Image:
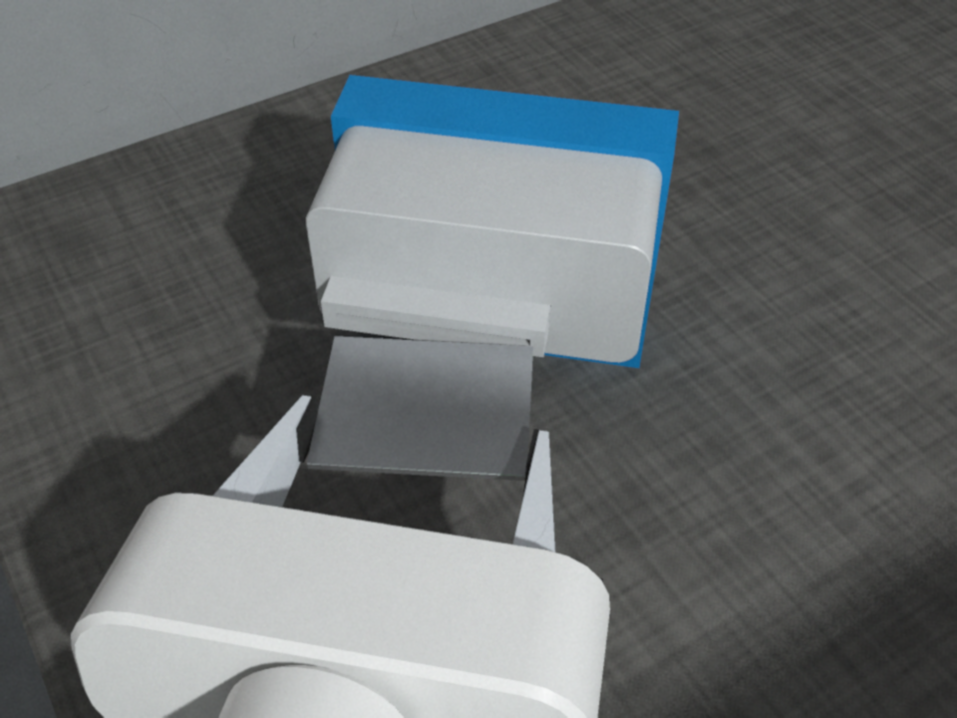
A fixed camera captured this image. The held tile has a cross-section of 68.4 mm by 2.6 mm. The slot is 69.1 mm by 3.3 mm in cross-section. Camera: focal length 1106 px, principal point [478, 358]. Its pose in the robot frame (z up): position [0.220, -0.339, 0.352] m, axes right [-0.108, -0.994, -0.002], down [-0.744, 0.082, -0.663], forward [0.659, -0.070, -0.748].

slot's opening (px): [432, 329]
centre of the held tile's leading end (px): [433, 343]
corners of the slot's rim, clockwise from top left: [335, 312], [530, 339], [530, 346], [336, 319]
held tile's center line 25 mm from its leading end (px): [426, 398]
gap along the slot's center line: 6.2 mm
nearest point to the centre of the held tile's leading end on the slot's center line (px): [428, 342]
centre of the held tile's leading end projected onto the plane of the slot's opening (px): [437, 330]
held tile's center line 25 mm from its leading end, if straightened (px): [417, 398]

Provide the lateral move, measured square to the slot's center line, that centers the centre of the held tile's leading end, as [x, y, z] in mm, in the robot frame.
[0.5, 1.8, 0.3]

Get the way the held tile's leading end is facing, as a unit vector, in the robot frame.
[0.98, -0.18, -0.02]

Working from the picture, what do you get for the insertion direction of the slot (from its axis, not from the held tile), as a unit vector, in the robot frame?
[0.96, -0.29, 0.00]

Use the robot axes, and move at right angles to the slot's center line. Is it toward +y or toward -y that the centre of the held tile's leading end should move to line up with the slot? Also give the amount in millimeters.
+y, 1.8 mm

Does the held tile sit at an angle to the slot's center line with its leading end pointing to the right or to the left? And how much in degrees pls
left, 6 degrees

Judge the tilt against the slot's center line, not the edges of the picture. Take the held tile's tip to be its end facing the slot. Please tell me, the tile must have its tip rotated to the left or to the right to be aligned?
To the right.

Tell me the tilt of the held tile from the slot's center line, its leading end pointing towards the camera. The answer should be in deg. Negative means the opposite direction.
-3
